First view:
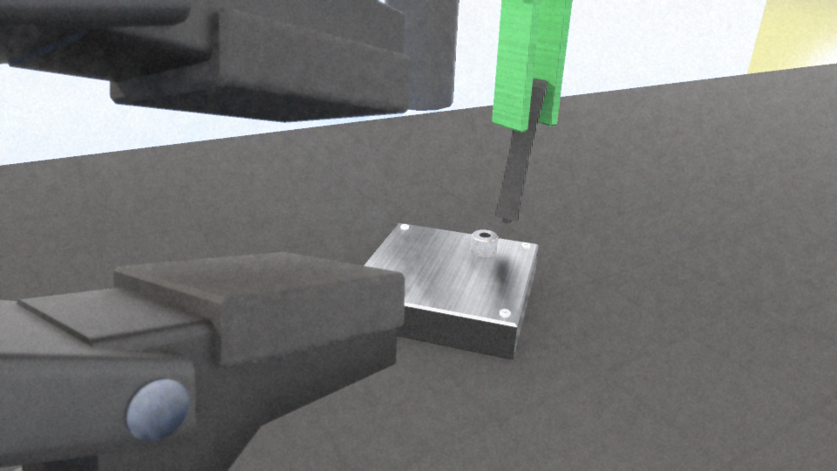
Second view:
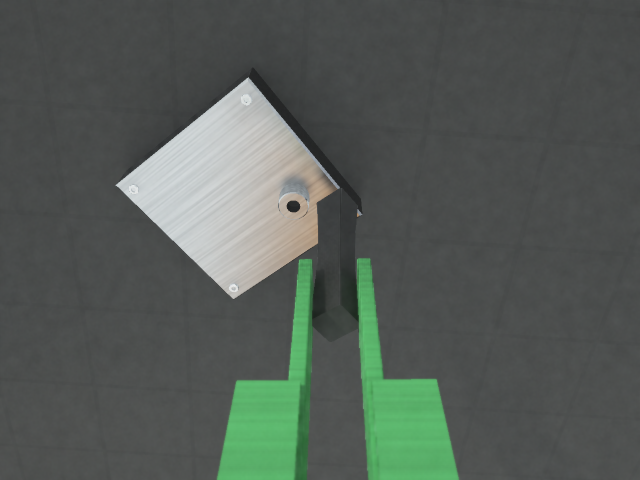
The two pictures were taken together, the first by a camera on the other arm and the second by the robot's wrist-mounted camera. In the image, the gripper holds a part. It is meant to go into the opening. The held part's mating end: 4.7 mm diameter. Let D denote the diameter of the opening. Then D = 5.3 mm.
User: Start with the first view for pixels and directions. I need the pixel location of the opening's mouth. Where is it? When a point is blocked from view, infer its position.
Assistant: (484, 235)
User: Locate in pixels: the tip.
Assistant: (506, 221)
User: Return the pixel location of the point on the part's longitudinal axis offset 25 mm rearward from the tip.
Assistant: (515, 173)
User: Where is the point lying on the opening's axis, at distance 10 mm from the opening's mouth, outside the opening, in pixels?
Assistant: (486, 214)
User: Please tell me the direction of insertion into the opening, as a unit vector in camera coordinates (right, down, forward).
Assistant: [-0.03, 0.90, 0.44]
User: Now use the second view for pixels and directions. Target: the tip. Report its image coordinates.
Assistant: (337, 198)
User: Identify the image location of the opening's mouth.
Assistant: (293, 206)
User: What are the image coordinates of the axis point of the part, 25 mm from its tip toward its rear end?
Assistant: (336, 237)
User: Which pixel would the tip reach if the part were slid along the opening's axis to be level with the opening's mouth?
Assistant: (337, 196)
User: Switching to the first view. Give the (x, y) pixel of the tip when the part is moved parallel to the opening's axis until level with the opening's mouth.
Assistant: (506, 223)
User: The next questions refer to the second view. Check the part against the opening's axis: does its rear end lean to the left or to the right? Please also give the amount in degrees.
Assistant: 1° left
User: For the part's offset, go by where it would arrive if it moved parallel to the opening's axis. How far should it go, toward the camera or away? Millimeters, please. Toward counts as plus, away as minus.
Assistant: -5 mm
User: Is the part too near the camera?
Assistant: Yes
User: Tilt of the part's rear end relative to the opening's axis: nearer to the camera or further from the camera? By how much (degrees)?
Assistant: 8° further
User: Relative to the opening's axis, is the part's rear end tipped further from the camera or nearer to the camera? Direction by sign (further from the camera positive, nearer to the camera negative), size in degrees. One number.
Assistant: +8
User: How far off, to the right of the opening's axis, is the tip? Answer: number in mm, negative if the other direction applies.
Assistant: +17
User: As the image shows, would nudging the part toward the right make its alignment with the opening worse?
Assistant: Yes
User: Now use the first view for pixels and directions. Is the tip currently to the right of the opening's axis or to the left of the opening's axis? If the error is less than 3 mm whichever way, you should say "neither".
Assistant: right
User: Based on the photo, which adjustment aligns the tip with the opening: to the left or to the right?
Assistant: left
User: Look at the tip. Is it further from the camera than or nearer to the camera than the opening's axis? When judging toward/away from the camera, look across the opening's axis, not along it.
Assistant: further
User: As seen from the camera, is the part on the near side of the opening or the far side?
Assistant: far
